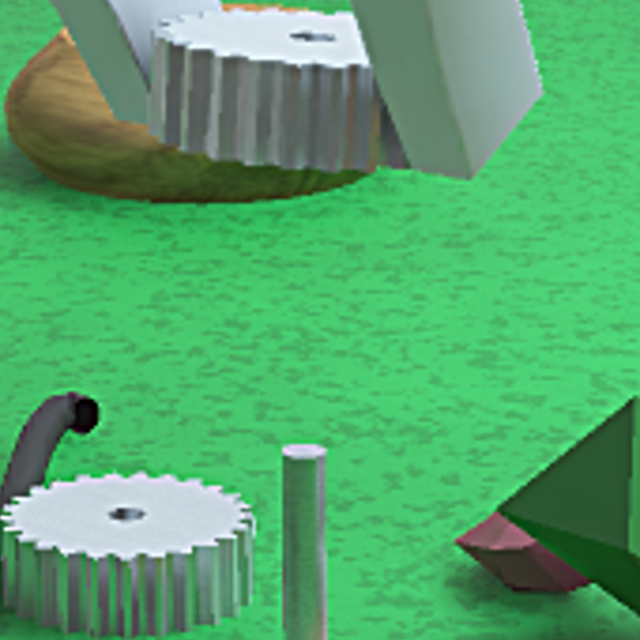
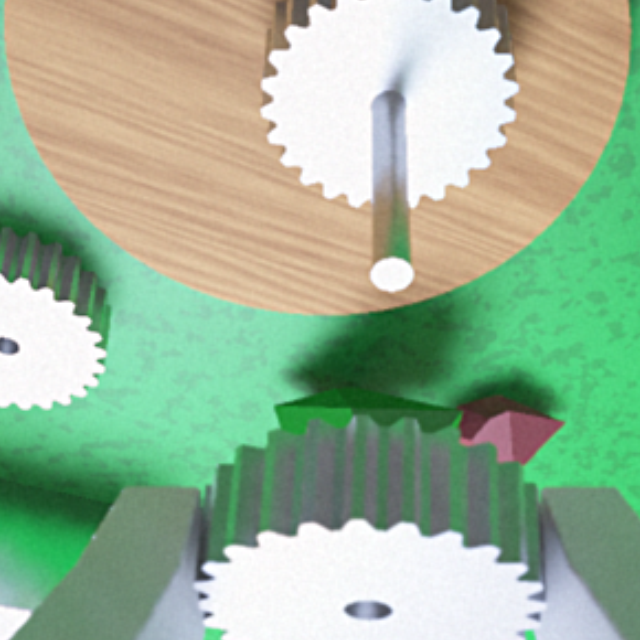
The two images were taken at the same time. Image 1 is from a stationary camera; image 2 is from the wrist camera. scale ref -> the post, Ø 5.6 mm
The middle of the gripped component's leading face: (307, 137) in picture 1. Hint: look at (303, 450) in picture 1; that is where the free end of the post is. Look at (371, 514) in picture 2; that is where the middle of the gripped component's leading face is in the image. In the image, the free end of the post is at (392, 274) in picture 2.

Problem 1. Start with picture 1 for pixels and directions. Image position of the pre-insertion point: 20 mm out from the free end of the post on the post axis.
(302, 298)

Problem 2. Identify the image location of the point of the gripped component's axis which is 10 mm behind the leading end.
(311, 57)

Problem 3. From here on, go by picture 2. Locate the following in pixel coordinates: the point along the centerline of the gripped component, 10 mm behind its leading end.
(368, 589)

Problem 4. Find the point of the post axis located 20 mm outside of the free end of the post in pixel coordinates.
(394, 386)

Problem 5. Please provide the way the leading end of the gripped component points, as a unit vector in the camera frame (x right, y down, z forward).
[0.04, -0.89, 0.45]

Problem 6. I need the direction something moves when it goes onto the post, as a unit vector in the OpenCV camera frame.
[0.01, -0.87, 0.50]

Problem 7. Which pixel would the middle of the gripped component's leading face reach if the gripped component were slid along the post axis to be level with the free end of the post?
(369, 260)

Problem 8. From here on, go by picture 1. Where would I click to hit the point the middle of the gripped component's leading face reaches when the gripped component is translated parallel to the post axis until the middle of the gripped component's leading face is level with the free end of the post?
(309, 460)

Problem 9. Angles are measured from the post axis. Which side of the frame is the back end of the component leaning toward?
Right

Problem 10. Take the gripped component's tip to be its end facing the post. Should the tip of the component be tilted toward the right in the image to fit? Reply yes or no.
yes

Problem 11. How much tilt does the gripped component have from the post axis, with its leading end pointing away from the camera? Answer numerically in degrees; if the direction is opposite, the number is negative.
-1

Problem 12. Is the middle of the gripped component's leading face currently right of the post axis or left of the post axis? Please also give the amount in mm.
1 mm right

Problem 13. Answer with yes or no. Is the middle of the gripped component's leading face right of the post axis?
yes

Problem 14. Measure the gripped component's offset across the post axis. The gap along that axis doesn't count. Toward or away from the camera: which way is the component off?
Toward the camera

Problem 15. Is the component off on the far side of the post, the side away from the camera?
No

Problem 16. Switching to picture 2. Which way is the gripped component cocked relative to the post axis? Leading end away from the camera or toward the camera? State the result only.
toward
